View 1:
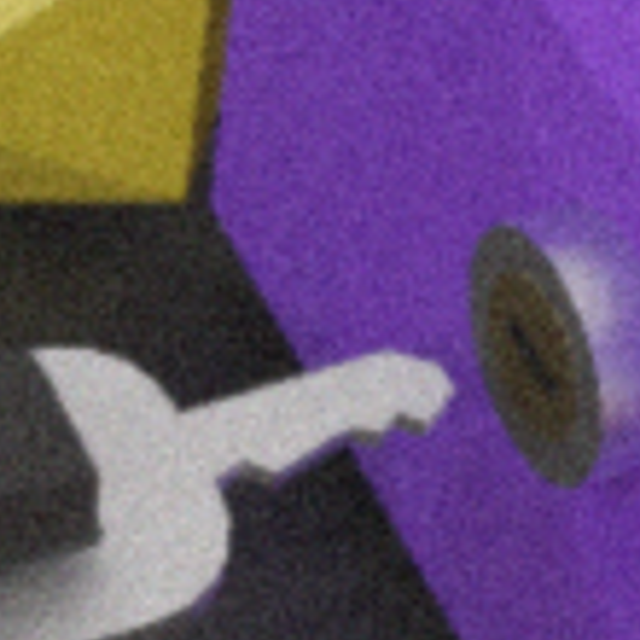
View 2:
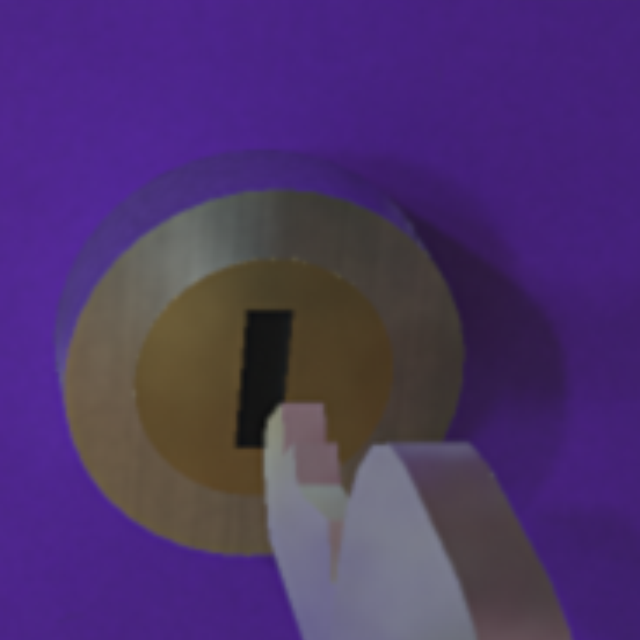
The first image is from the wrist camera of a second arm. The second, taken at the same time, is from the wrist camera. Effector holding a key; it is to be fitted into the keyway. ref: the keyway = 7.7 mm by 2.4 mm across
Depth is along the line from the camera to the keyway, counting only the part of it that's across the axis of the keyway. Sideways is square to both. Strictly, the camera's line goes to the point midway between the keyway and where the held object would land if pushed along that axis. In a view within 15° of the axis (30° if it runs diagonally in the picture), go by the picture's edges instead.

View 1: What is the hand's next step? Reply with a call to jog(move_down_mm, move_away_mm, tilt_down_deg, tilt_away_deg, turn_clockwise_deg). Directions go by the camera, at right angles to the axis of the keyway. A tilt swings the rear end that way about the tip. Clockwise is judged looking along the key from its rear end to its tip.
jog(0.0, 0.0, 0, 0, 0)
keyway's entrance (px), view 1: (532, 357)
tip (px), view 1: (442, 384)
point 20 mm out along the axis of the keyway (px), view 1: (287, 432)
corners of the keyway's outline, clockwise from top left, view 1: (511, 309), (559, 384), (553, 405), (506, 329)
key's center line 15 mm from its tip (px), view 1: (257, 441)
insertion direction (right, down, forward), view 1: [0.93, -0.29, 0.22]
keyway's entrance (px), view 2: (263, 379)
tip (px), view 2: (286, 442)
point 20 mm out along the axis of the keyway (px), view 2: (333, 566)
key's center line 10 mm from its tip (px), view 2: (322, 538)
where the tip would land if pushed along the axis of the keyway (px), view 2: (262, 379)
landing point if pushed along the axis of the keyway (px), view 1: (532, 356)
